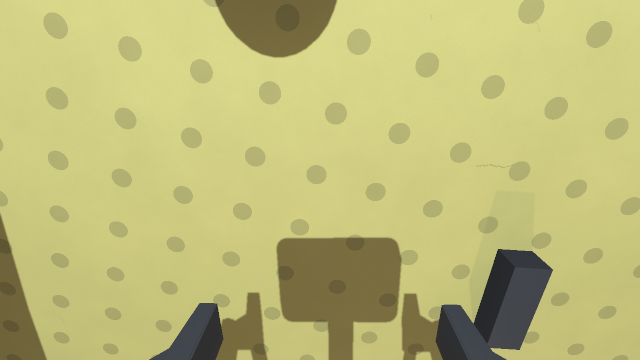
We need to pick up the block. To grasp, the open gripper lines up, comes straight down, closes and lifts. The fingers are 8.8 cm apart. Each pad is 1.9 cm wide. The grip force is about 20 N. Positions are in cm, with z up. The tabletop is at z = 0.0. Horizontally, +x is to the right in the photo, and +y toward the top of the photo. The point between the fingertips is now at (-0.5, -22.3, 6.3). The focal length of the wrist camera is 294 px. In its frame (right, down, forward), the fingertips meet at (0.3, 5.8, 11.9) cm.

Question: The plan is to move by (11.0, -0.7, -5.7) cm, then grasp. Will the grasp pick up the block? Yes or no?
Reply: Yes
